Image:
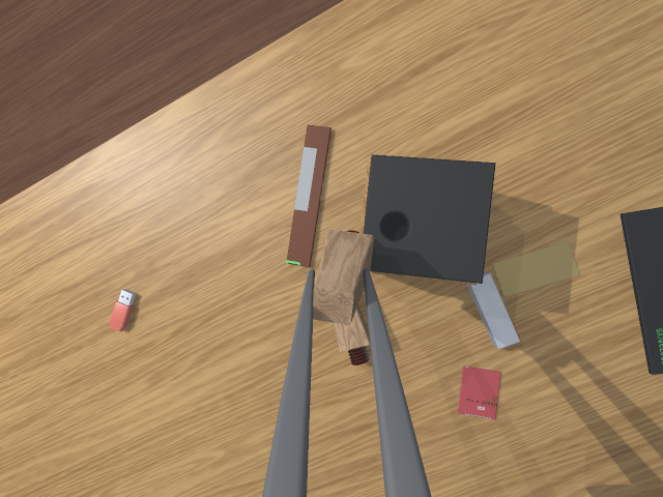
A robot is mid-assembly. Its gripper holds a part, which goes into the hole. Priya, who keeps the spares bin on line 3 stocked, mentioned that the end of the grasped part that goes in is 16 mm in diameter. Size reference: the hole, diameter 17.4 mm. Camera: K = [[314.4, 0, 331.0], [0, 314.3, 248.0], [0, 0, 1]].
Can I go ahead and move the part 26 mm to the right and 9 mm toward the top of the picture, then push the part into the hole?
No. Tilt the part's back end 4° to the right and 26° toward the top of the picture, pivoting on its tip. Then make that move, and push it straight in.
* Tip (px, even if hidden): (352, 241)
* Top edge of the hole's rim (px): (395, 212)
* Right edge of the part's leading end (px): (364, 242)
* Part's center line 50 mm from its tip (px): (338, 286)

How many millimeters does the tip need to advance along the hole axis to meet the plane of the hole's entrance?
Hard to tell from nearly end-on: probably 0 to 19 mm. A look from the side would help.
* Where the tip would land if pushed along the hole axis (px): (352, 241)
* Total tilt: 26°
